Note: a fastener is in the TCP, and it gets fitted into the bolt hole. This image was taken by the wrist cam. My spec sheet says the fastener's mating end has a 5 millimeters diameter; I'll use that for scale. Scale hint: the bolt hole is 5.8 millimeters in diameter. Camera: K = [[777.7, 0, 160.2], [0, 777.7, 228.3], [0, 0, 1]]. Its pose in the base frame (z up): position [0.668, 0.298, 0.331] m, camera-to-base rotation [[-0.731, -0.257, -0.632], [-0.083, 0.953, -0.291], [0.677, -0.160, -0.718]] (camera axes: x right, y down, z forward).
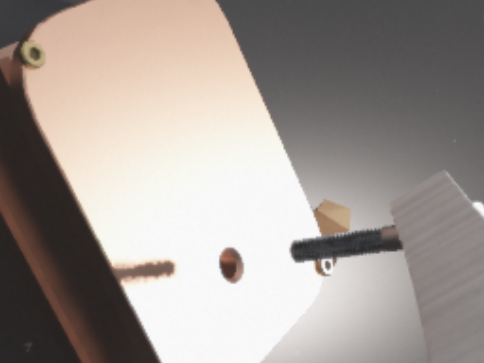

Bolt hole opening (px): x=231, y=265
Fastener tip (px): x=295, y=251
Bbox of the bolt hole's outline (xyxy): [222, 252, 240, 278]
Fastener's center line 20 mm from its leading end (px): x=384, y=239
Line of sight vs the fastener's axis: 55.4°
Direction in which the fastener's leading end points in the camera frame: [-0.71, 0.13, 0.70]
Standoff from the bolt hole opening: 16 mm
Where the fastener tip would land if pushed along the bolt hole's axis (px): x=238, y=261
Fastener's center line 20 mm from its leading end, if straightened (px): x=381, y=236
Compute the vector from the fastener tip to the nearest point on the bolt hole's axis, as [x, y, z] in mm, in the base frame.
[2.2, 1.4, 0.0]
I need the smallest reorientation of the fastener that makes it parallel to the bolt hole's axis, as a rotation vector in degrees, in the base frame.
[1, 2, 0]
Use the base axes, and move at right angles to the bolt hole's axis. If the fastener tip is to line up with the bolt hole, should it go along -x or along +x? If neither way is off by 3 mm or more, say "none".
none
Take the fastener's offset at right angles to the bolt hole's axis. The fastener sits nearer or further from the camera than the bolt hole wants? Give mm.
Further, 3 mm.
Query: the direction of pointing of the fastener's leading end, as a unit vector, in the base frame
[0.04, -0.02, -1.00]
